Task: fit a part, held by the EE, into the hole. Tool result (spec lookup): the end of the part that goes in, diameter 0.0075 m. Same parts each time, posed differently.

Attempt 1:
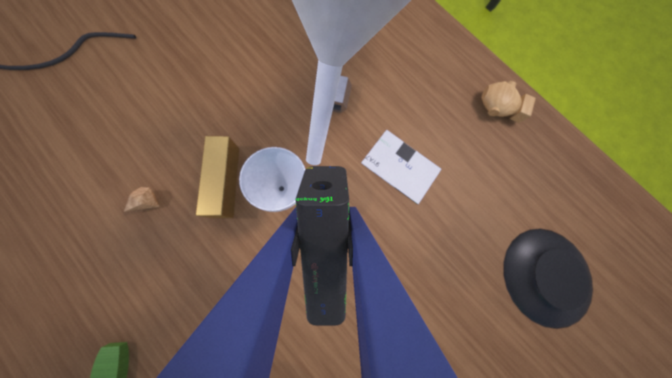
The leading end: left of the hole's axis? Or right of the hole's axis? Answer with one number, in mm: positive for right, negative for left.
-3.2
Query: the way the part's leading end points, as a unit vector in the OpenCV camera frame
[-0.21, 0.73, 0.65]

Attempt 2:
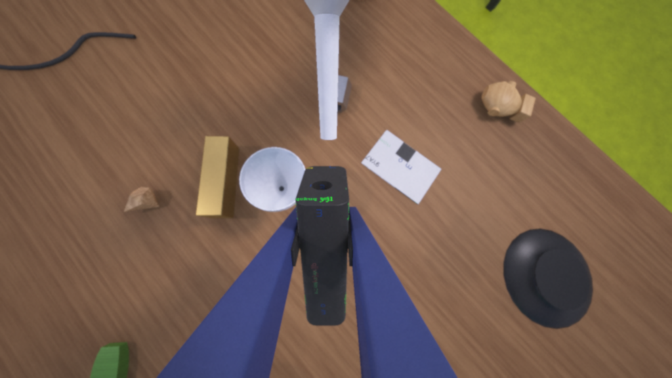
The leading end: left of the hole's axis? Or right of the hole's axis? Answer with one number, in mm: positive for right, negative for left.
3.1
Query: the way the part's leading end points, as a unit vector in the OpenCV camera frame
[0.00, 0.89, 0.45]

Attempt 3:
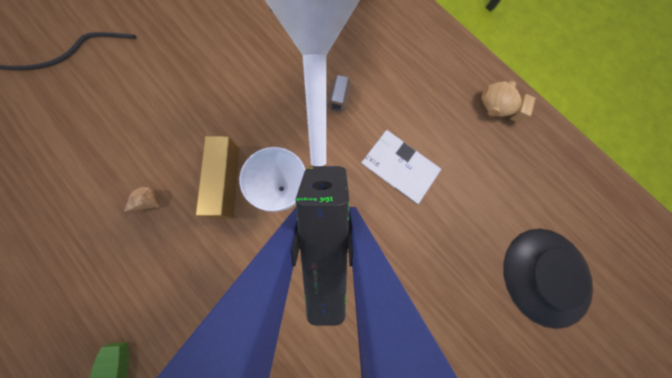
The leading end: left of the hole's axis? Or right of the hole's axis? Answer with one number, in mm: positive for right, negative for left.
-1.1
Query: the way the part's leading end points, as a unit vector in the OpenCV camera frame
[0.00, 0.89, 0.45]

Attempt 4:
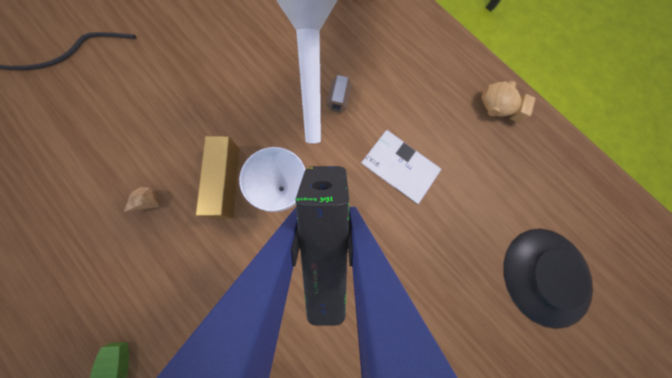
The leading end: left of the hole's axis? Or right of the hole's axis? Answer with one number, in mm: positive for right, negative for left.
-3.0
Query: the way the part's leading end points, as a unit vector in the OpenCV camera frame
[0.00, 0.89, 0.45]

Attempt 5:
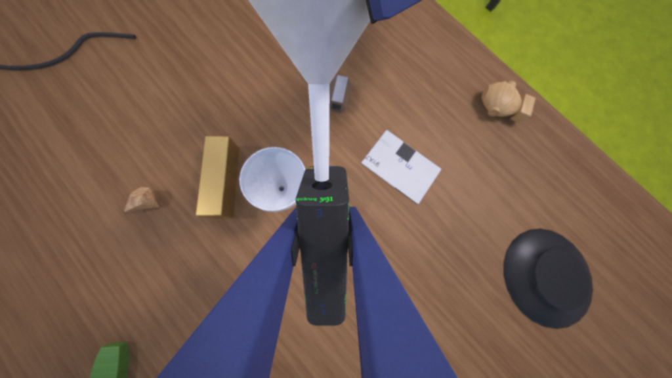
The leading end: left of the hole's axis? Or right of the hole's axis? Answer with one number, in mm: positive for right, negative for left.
0.0
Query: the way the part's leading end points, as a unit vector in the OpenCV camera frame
[0.00, 0.89, 0.45]

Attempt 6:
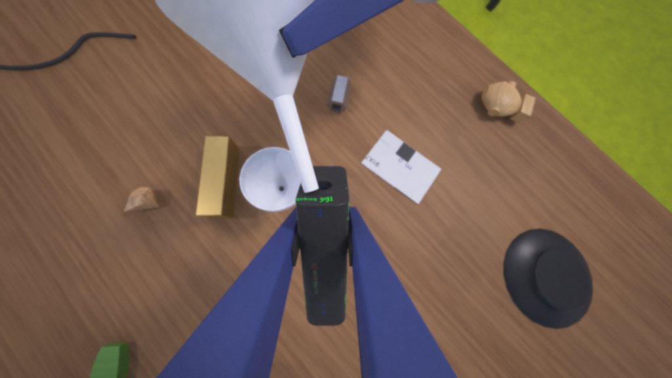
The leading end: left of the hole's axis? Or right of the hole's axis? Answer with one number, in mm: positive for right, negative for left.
-4.5
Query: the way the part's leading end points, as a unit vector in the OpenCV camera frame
[0.28, 0.95, 0.15]
